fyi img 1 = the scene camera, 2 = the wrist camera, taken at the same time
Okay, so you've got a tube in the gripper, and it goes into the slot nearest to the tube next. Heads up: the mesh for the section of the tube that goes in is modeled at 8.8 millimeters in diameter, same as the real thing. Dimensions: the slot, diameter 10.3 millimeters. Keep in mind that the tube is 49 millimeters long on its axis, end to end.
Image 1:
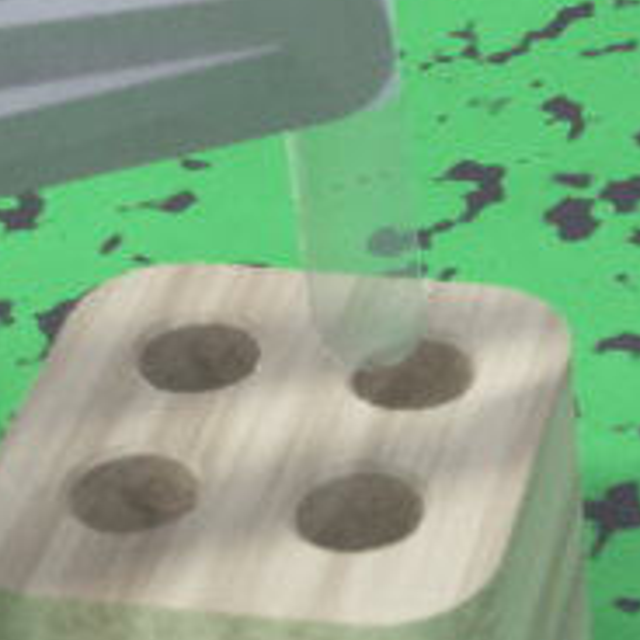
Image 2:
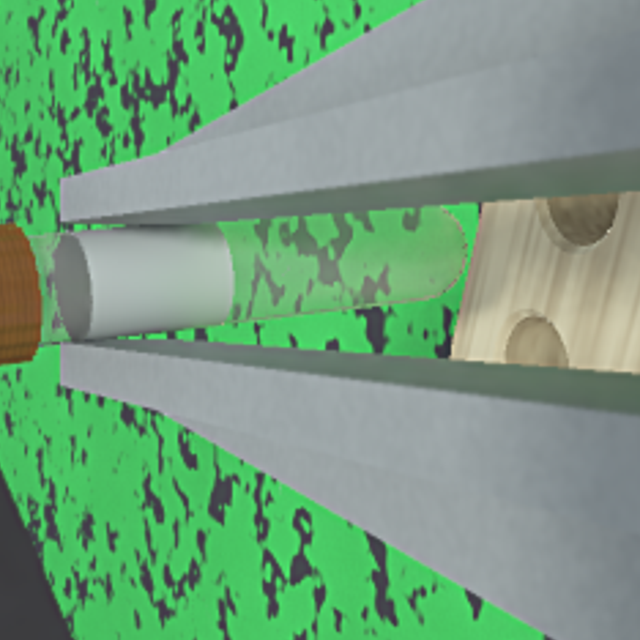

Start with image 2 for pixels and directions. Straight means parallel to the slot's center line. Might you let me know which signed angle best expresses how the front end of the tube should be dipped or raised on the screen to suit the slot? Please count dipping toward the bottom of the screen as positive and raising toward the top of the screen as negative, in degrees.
+2°
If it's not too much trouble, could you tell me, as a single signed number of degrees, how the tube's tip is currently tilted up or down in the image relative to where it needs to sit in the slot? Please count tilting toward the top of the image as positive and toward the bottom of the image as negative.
+2°
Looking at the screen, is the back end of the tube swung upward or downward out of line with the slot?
downward
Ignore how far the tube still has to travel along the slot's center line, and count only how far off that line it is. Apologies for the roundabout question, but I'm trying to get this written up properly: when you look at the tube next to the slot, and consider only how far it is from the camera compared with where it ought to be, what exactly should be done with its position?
Move it closer to the camera
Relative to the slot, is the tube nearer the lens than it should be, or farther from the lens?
Farther
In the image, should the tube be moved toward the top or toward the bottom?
Top
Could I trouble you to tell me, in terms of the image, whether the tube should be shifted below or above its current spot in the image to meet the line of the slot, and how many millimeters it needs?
Above, 4.6 mm
